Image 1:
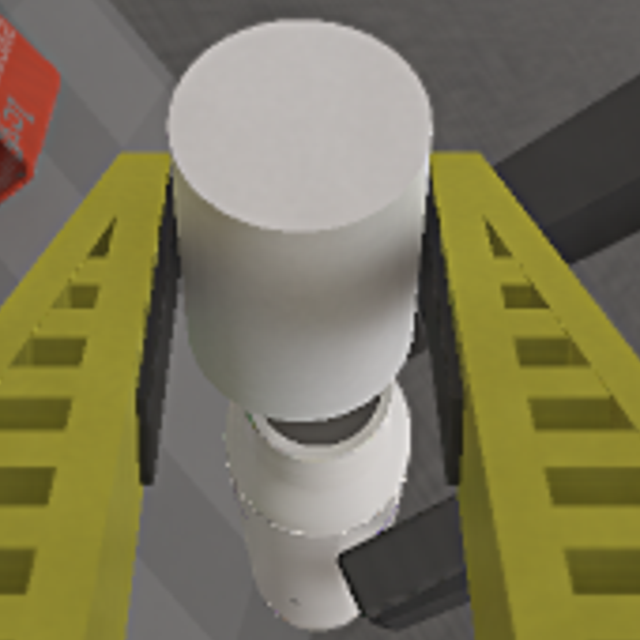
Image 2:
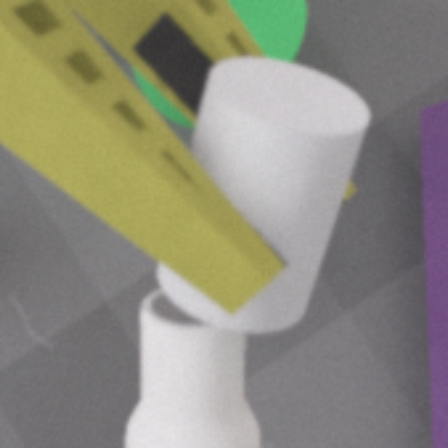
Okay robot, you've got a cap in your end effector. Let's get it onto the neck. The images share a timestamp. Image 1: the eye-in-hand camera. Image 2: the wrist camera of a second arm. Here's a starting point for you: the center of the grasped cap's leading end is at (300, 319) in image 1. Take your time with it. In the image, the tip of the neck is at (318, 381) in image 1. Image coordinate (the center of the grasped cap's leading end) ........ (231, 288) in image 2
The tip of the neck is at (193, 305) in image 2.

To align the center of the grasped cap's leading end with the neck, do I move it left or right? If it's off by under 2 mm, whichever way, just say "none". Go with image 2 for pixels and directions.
Left

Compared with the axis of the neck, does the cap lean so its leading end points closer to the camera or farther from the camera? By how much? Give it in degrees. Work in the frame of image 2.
7° farther

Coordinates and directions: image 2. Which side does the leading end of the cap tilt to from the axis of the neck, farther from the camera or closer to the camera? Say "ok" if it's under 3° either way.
Farther
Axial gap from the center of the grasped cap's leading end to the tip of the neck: 2.2 mm
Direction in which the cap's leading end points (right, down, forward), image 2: [-0.23, 0.85, 0.46]
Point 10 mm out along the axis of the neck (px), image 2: (193, 219)
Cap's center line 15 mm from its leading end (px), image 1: (300, 197)

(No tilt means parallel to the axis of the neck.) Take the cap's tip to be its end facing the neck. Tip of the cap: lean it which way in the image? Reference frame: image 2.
Right

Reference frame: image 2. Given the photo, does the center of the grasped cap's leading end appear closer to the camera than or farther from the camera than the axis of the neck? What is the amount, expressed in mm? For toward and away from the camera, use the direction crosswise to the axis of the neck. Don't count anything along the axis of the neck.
0.4 mm closer
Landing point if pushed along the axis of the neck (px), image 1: (300, 327)
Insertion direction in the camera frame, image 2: [0.00, 0.93, 0.37]
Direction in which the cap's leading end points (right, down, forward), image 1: [0.00, 0.68, 0.73]
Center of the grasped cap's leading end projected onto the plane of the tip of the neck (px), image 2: (231, 307)
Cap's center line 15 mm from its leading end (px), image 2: (268, 166)
